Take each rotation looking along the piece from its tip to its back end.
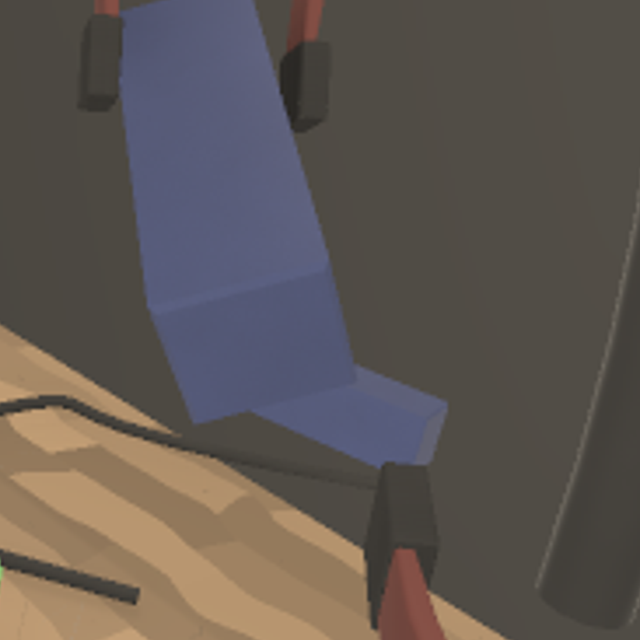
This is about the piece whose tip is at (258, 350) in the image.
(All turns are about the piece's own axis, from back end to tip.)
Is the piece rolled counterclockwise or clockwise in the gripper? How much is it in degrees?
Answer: Counterclockwise, 25°
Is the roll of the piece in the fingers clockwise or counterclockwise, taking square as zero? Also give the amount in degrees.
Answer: Counterclockwise, 25°
